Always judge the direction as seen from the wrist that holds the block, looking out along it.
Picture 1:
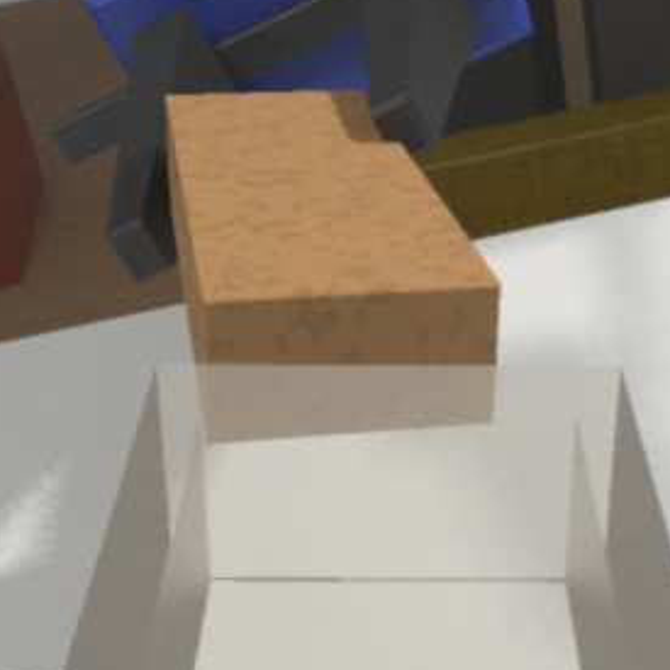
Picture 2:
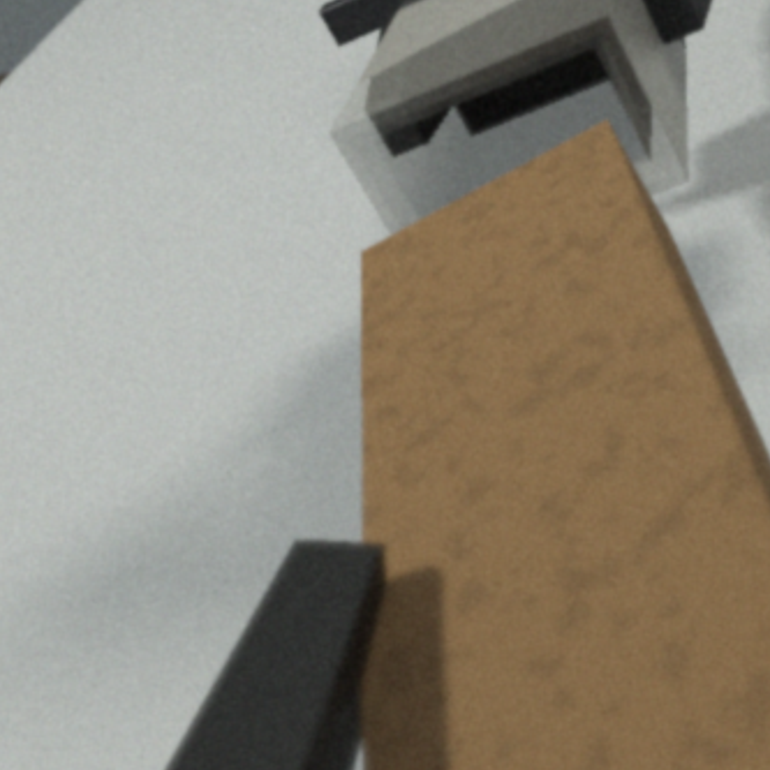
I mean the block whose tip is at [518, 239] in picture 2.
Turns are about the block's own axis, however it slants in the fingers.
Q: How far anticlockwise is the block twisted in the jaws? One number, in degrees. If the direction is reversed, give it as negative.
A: 29
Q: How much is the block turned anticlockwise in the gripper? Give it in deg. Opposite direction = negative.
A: 29
